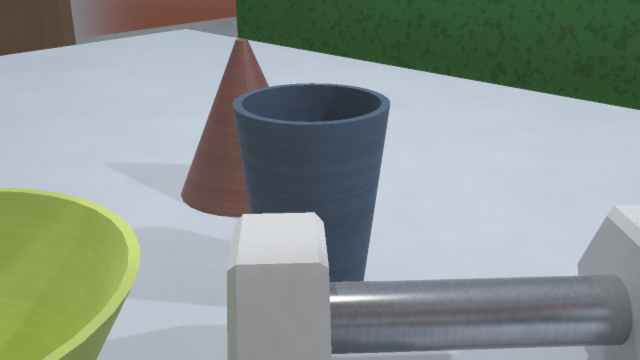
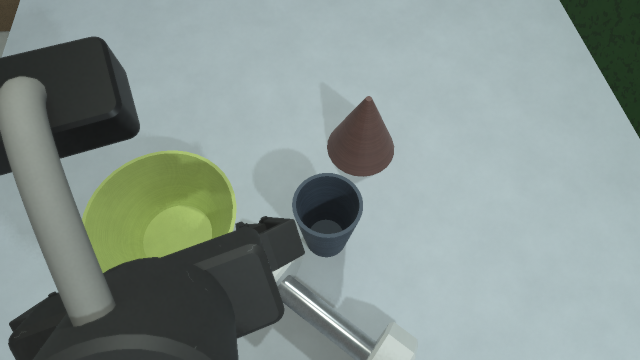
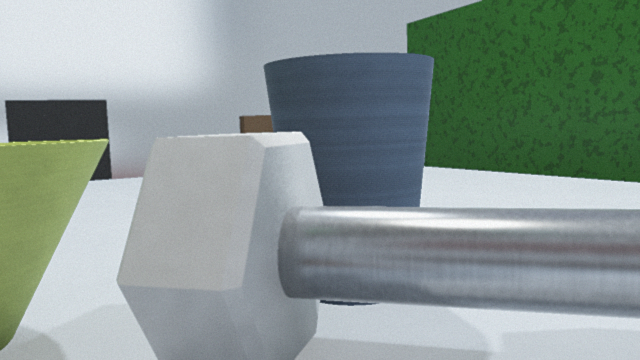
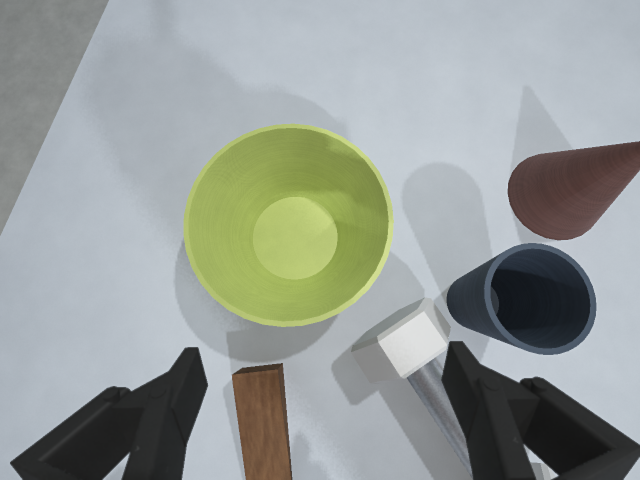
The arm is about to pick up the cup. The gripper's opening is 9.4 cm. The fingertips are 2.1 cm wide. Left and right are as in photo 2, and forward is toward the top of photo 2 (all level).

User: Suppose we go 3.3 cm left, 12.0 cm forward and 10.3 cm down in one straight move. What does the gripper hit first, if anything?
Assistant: Nothing
